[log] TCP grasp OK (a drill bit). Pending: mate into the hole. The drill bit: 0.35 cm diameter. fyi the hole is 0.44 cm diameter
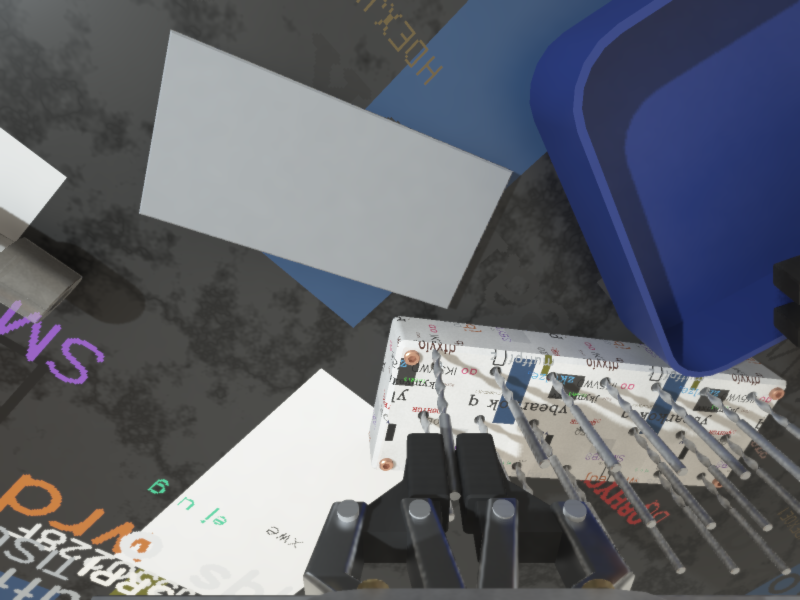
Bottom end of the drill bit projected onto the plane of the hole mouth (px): (435, 348)
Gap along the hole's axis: 2.3 mm

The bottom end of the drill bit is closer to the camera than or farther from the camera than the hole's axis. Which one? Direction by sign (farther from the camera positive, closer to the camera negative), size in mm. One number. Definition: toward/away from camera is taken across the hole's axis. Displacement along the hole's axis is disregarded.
-7.4

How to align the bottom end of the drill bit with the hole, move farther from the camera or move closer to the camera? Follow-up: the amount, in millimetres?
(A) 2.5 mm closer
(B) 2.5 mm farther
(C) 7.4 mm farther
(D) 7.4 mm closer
C
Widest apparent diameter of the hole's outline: 12 px
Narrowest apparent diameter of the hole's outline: 10 px
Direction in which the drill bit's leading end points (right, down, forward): [0.00, -0.45, 0.89]

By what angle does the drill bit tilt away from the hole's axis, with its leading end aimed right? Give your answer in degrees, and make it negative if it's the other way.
+7
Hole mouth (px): (436, 365)
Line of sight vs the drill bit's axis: 33 degrees
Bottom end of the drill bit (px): (436, 352)
